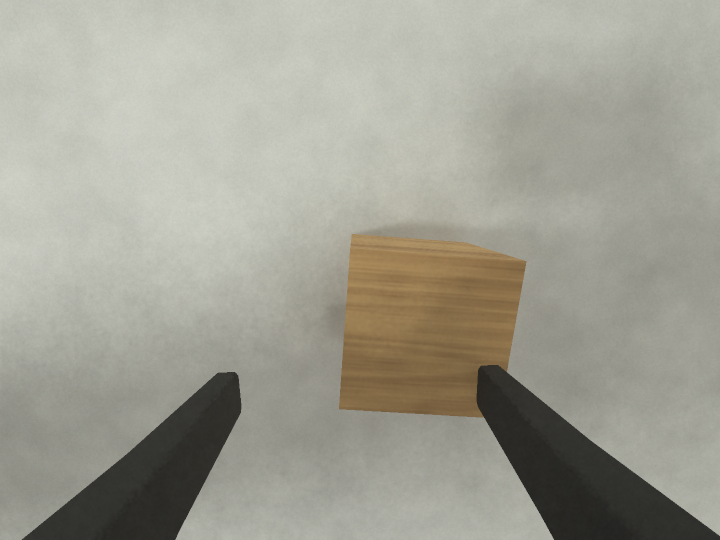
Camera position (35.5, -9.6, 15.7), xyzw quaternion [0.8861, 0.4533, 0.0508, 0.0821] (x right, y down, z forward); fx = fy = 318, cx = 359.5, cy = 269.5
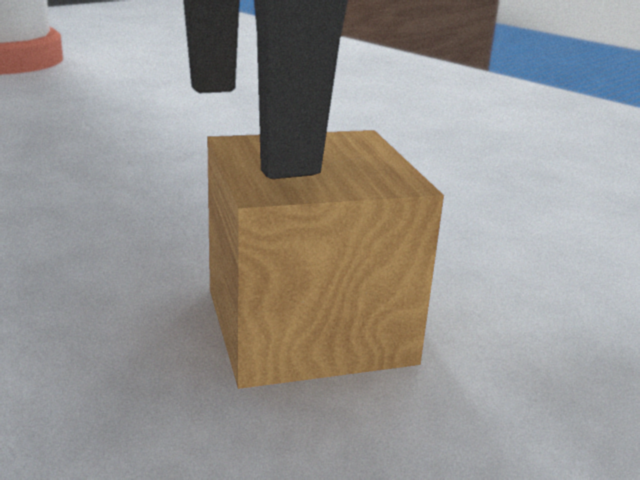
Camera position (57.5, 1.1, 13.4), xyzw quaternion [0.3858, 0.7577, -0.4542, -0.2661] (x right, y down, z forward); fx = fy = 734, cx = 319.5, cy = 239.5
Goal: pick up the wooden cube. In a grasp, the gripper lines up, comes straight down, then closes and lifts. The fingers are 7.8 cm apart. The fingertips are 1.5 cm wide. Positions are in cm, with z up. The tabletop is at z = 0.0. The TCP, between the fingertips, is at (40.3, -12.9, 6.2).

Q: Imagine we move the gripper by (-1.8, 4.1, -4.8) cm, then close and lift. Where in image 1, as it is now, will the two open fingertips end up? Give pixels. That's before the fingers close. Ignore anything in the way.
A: (320, 254) and (492, 250)

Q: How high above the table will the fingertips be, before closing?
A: 1.4 cm

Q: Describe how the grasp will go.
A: It's held firmly, and lifts cleanly.

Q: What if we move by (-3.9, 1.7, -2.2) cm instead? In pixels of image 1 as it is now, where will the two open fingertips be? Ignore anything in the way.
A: (228, 254) and (438, 250)

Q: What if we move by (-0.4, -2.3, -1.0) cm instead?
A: (194, 402) and (408, 396)

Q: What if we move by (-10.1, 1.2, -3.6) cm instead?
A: (126, 126) and (331, 123)

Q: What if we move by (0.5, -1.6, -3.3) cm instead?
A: (245, 377) and (423, 372)
